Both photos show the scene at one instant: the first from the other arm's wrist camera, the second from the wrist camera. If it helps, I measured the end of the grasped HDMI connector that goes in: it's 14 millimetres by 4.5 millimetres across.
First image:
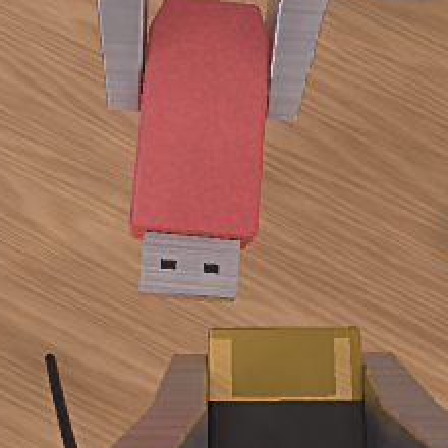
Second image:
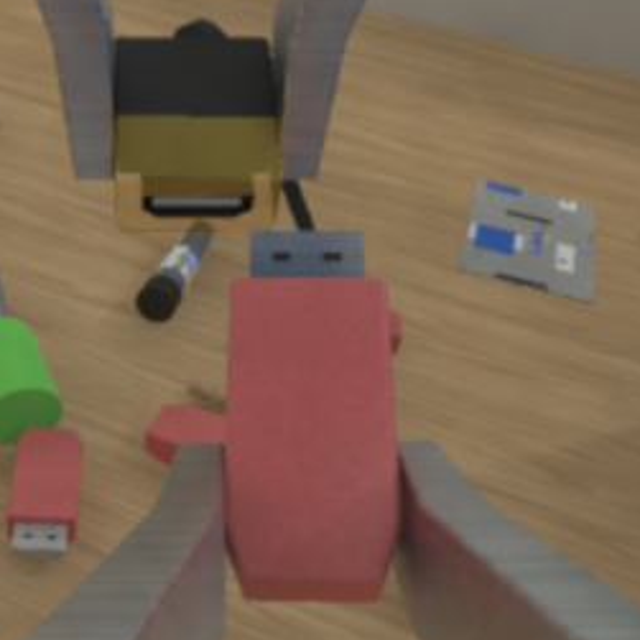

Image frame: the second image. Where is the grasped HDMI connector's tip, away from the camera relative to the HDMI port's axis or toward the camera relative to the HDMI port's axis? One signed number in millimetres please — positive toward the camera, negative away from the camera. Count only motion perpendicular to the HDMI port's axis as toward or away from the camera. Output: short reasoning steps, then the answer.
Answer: The second image: tip at (305, 240), HDMI port at (197, 207)
The first image: tip at (186, 297), HDMI port at (281, 332)
Let g be the gap along the axis, d the offset away from the second image's camera, and s the offset to the right in the second image
s ≈ 13.4 mm
In the second image it looks 4.9 mm out along the axis: 0.81 g + 0.59 d - 0.04 s = 4.9
In the first image it looks 5.3 mm out along the axis: 0.99 g - 0.15 d + 0.03 s = 5.3
Solving: g = 5.3 mm, d = 2.0 mm
=> -2.0

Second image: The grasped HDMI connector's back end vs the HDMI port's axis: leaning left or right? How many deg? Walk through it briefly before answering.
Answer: Tip at (305, 240)
30 mm back along its center line: (309, 455)
If it were straight, that would be at (330, 460)
The difference has a component of 21.1 px left
At about 8.95 px/mm, that's 21.1 / 8.95 = 2.4 mm
Its back end leans asin(2.4 / 30) = 5° that way, so its tip points right
=> 5° left

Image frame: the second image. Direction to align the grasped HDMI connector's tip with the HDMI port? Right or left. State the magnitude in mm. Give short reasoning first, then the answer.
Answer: Tip at (305, 240), HDMI port at (197, 207)
Gap along the axis ≈ 5.2 mm
Pushed straight in, it lands at (302, 206)
Its miss has a component of 104.5 px right
Scale that way ≈ 7.78 px/mm
Offset = 104.5 / 7.78 = 13.4 mm
=> 13.4 mm left

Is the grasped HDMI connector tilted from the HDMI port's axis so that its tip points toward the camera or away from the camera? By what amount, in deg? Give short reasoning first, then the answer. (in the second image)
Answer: Tip at (305, 240)
30 mm back along its center line: (309, 455)
If it were straight, that would be at (330, 460)
The difference has a component of 5.1 px toward the camera
At about 3.37 px/mm, that's 5.1 / 3.37 = 1.5 mm
Its back end leans asin(1.5 / 30) = 3° that way, so its tip points away from the camera
=> 3° away

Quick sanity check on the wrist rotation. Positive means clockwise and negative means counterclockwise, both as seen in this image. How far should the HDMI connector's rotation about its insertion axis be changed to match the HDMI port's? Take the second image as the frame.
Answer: 6°
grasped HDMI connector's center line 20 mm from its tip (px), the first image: (197, 166)
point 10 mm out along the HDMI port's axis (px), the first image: (279, 265)
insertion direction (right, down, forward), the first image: [0.01, 0.97, -0.25]
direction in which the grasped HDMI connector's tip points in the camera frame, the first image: [-0.08, 0.98, -0.21]
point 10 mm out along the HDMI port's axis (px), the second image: (200, 272)
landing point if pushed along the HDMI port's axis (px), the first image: (186, 333)

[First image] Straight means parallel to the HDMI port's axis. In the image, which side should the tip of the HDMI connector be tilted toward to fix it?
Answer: Right

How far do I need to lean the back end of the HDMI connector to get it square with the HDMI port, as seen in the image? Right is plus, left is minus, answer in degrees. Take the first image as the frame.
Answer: -5°
